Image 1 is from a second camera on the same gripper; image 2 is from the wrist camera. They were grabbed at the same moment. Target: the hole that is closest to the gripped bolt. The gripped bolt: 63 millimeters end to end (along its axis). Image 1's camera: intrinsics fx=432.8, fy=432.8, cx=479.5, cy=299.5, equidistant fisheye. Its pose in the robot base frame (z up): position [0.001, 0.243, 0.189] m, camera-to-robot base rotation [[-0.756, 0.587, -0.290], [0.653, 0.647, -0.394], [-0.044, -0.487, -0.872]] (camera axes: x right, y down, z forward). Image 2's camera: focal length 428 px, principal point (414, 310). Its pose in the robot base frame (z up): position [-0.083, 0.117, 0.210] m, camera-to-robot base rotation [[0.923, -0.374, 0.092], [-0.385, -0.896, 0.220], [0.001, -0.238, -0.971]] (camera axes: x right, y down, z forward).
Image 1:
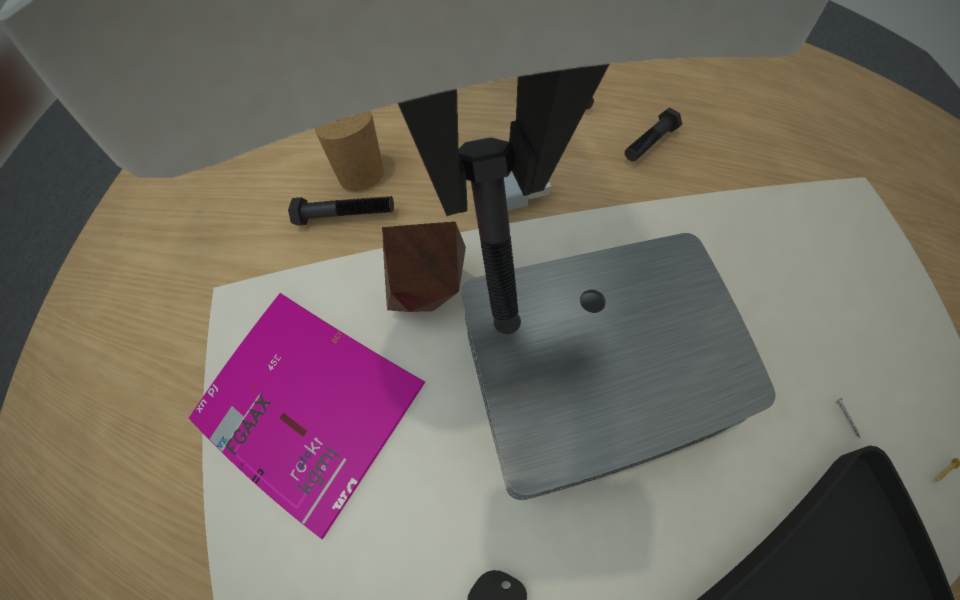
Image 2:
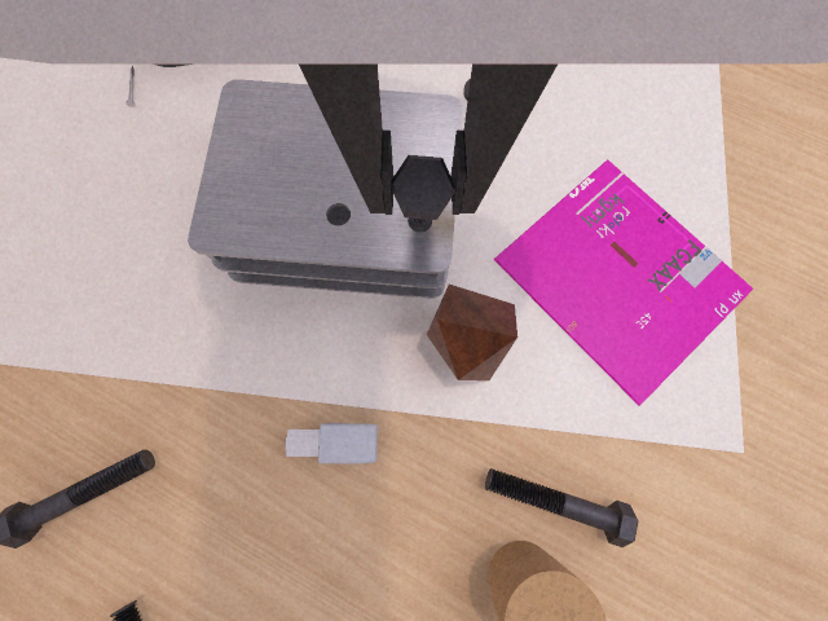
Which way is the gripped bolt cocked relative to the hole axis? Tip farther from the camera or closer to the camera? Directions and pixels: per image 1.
closer
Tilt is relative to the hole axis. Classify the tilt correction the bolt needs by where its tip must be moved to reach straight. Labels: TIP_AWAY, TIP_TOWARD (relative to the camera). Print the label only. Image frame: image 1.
TIP_AWAY
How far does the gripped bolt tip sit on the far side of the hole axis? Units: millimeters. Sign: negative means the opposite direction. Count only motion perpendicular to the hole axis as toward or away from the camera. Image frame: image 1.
-0.3
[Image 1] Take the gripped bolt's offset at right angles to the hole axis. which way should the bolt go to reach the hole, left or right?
right
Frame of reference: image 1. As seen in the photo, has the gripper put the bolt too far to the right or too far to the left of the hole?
It has put it too far to the left.
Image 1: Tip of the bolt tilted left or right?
Right
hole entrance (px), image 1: (507, 321)
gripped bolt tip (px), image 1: (505, 312)
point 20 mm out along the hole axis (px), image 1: (507, 295)
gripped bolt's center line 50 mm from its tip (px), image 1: (488, 188)
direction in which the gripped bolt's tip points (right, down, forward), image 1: [0.13, 0.75, 0.65]
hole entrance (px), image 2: (420, 220)
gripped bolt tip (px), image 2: (422, 212)
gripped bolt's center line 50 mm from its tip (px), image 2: (422, 193)
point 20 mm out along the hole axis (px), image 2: (420, 197)
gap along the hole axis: 7.8 mm
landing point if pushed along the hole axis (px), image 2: (422, 220)
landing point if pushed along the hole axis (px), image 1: (505, 322)
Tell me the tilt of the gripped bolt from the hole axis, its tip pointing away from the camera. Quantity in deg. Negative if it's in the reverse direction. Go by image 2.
+21
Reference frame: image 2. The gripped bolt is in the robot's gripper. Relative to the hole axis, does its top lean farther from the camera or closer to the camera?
closer
